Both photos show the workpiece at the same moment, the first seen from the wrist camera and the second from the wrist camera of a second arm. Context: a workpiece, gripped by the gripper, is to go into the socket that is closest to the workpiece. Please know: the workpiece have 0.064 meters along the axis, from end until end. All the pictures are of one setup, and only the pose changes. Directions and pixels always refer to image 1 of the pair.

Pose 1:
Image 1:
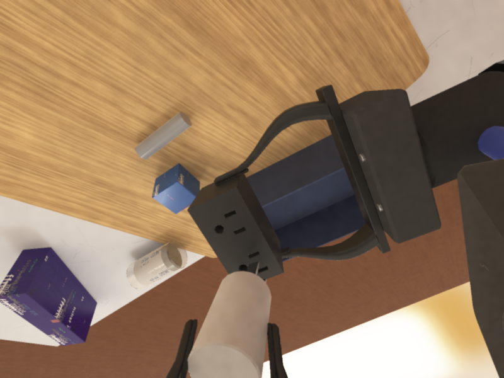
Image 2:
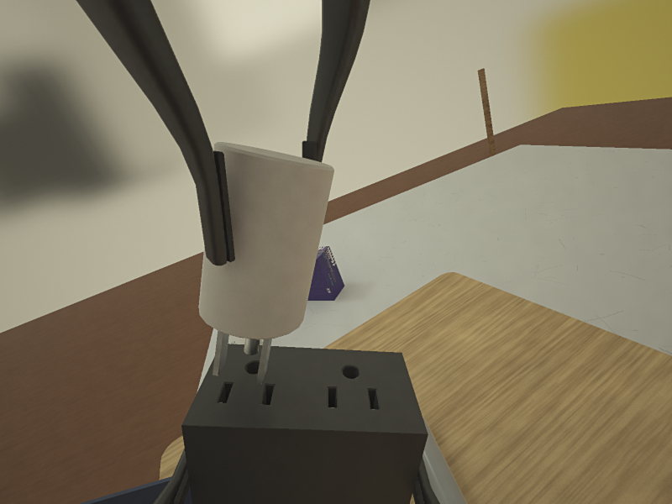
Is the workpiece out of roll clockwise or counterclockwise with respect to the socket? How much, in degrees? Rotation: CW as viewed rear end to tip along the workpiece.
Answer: Clockwise, 4°
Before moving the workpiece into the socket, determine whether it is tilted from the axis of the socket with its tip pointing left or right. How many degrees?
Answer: Right, 7°
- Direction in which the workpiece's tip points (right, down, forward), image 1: [0.16, -0.27, 0.95]

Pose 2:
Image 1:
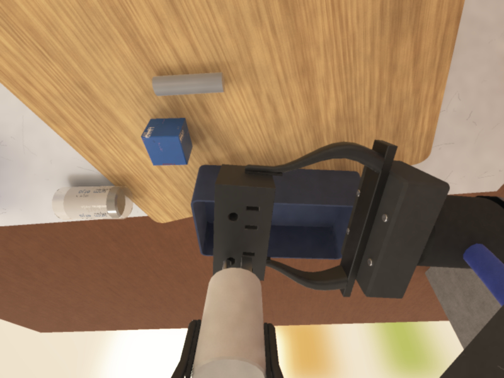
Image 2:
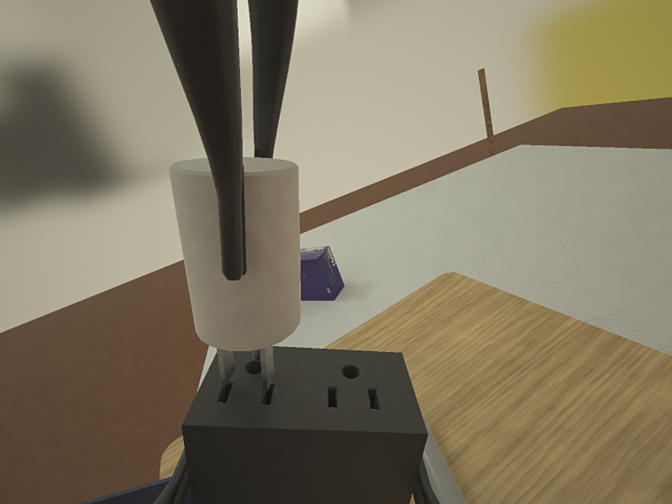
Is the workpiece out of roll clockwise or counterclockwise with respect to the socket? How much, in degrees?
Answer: Clockwise, 8°
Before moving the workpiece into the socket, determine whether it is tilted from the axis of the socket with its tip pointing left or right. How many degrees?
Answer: 0°
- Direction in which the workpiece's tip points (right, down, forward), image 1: [-0.01, -0.43, 0.90]

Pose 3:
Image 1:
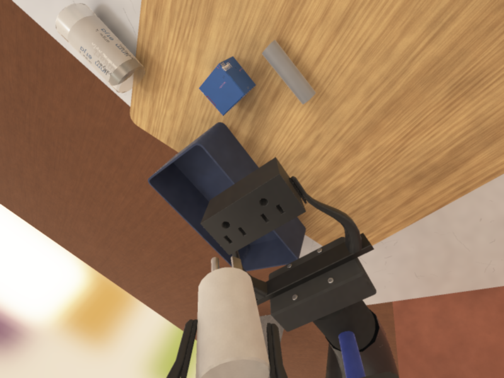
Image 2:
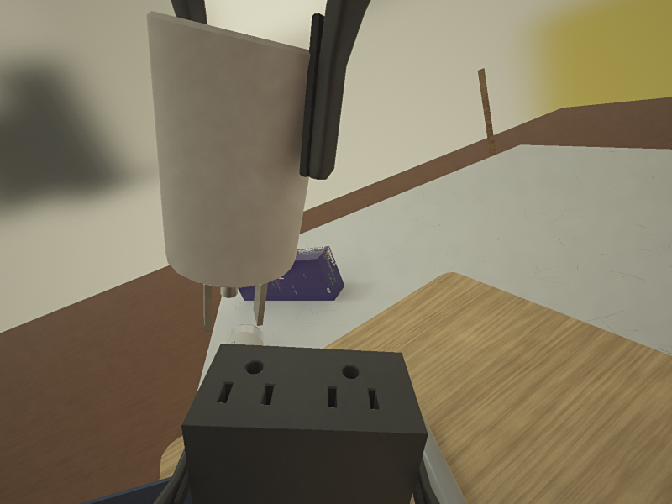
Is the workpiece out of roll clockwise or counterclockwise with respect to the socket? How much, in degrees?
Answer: Counterclockwise, 21°
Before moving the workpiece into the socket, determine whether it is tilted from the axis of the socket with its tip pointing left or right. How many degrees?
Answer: Left, 12°
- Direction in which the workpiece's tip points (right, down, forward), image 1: [-0.17, -0.46, 0.87]

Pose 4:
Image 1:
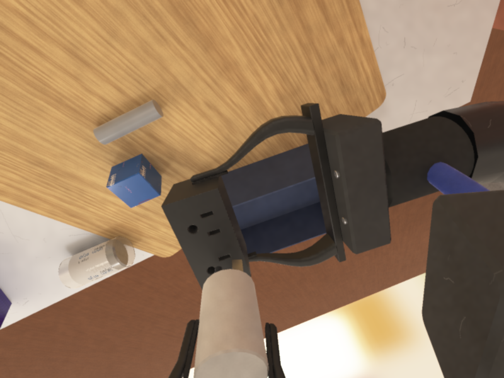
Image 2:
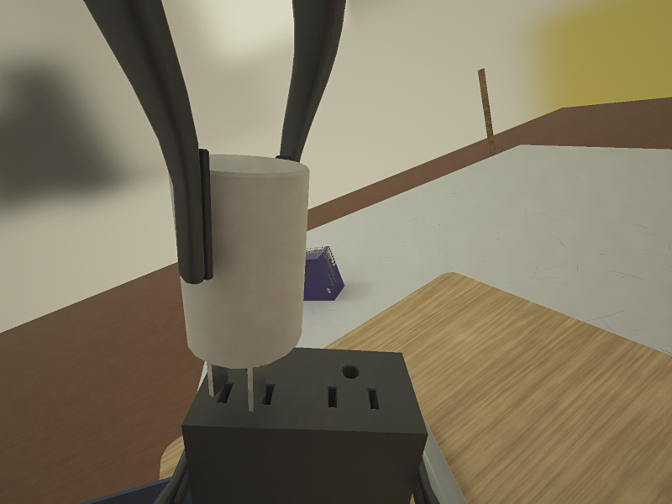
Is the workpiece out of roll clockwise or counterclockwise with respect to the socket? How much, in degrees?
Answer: Clockwise, 21°
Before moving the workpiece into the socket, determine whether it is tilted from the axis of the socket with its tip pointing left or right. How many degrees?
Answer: 0°
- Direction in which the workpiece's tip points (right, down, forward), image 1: [-0.12, -0.35, 0.93]
